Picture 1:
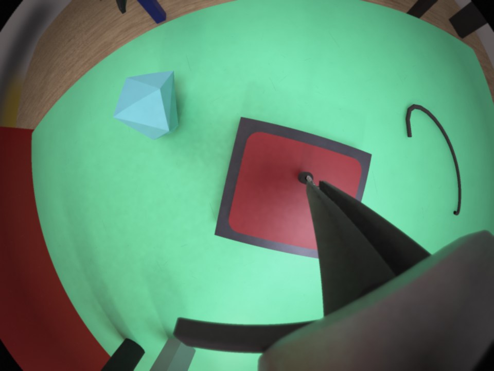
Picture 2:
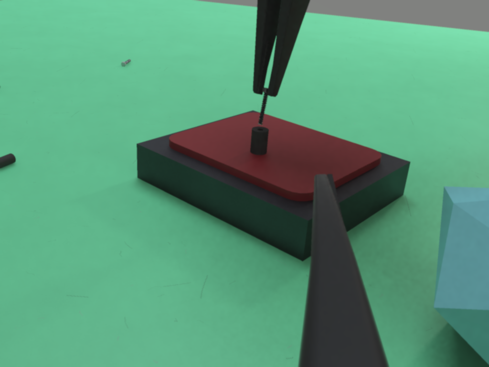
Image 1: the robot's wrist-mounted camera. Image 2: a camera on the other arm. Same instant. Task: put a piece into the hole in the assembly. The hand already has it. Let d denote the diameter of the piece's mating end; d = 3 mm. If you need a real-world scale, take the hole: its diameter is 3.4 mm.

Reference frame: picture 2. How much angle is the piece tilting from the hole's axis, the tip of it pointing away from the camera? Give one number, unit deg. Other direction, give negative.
-19
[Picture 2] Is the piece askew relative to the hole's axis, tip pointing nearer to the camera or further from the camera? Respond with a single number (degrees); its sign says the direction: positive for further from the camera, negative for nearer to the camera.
-19
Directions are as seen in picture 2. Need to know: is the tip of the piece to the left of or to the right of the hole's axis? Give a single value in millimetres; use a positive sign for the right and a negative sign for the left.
-0.4
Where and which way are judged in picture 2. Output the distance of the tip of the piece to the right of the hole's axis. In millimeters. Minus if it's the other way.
-0.4
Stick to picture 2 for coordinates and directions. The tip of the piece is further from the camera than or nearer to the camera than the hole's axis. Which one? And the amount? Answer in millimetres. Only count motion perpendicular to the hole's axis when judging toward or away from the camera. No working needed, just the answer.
Nearer, 0.6 mm
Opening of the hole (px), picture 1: (307, 178)
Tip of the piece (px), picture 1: (308, 177)
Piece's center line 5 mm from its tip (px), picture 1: (310, 180)
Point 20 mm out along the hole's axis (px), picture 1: (314, 180)
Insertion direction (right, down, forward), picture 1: [0.10, -0.09, 0.99]
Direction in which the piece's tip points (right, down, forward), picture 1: [0.05, -0.43, 0.90]
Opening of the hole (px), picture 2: (260, 129)
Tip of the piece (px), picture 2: (260, 124)
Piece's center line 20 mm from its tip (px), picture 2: (267, 88)
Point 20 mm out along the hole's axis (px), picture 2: (263, 94)
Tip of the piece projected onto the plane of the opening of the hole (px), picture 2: (259, 129)
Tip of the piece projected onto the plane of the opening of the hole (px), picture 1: (307, 177)
